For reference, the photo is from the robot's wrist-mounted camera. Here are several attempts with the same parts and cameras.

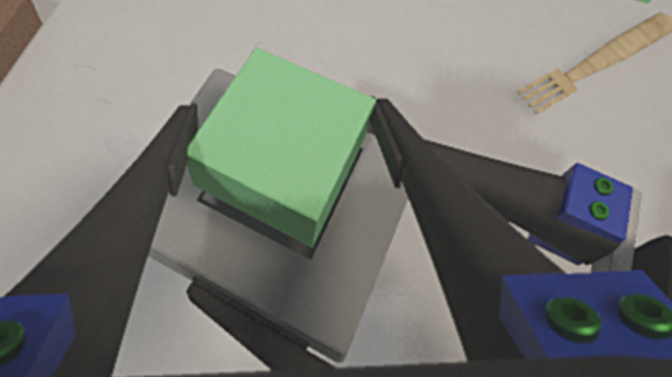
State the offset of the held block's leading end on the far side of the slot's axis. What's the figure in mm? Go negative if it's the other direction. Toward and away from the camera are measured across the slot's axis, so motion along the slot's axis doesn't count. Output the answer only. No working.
-0.1
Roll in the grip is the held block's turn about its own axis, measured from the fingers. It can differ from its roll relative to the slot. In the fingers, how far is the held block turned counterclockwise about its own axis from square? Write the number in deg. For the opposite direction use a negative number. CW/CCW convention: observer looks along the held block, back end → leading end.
-29
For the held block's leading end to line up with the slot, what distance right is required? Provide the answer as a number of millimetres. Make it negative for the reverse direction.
-0.3
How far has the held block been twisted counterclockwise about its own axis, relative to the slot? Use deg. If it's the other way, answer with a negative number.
0
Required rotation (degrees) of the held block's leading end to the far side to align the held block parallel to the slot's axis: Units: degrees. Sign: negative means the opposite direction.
-1
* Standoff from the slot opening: 9.5 mm

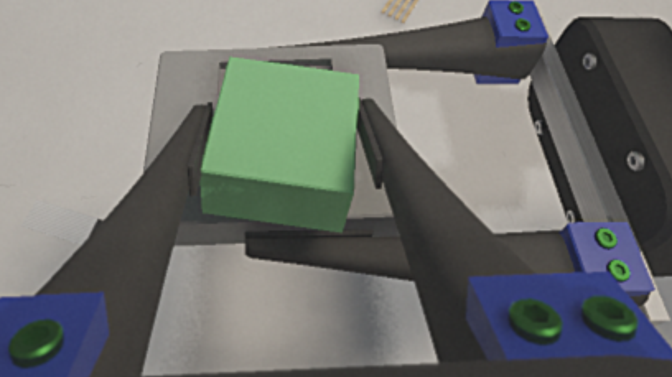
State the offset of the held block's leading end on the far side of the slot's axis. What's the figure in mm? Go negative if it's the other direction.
-19.2
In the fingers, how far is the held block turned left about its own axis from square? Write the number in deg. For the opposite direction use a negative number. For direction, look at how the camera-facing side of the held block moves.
8
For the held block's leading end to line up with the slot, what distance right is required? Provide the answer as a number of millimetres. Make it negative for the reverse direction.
-0.5
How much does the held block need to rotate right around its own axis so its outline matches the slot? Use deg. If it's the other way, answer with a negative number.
9
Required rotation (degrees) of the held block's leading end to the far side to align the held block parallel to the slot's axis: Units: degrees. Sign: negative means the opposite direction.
4
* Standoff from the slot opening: 2.9 mm

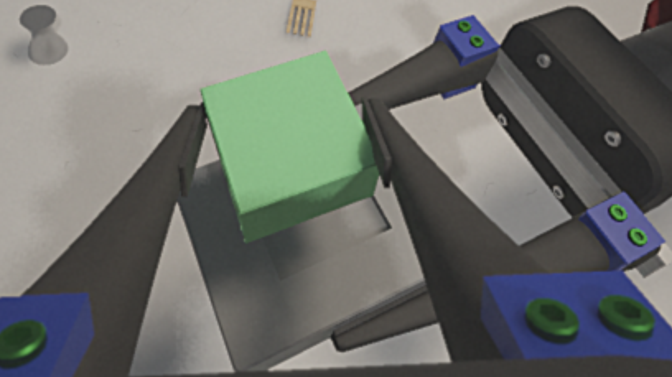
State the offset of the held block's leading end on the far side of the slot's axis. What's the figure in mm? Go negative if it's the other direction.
1.4
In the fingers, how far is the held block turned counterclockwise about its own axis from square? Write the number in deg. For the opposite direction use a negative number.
18
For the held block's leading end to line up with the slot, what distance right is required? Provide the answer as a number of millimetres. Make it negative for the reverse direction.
7.4
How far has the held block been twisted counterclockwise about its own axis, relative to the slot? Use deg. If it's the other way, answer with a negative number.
-4
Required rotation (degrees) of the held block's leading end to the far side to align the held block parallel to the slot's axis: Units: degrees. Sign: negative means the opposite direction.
-1
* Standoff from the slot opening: 21.4 mm

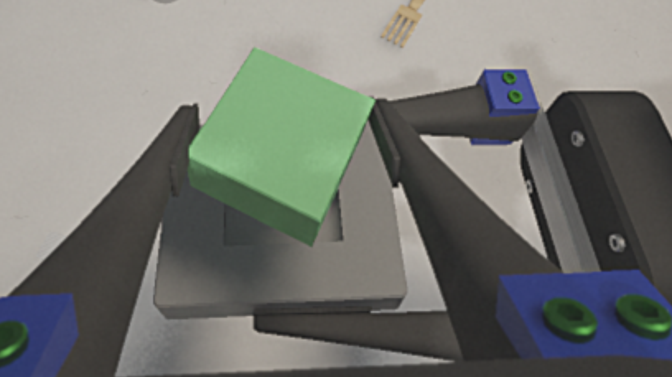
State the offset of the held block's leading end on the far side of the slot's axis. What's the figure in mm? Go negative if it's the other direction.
-3.7
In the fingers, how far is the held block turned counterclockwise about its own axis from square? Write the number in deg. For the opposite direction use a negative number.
-28
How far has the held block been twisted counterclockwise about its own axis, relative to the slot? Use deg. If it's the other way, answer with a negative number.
-28
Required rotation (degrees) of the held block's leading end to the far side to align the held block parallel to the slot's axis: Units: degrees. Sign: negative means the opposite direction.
-2
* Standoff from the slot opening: 27.2 mm

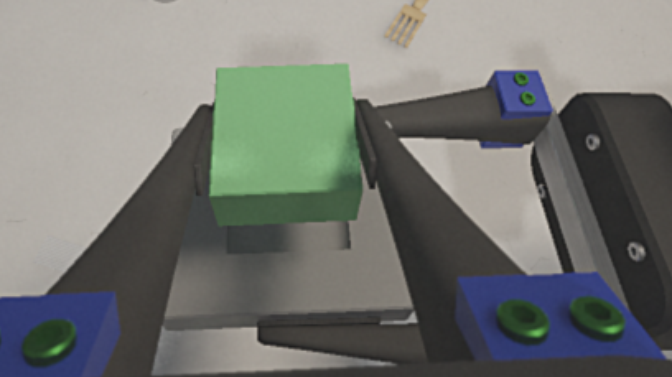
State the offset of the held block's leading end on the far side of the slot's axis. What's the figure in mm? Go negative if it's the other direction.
0.0
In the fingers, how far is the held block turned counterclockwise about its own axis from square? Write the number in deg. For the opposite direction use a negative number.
0
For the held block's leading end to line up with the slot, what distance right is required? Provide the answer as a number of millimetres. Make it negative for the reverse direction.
0.0
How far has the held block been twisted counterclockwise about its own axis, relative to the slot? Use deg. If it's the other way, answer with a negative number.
0
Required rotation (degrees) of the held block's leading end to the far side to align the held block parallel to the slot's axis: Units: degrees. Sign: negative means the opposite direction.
0
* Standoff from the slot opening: 22.2 mm
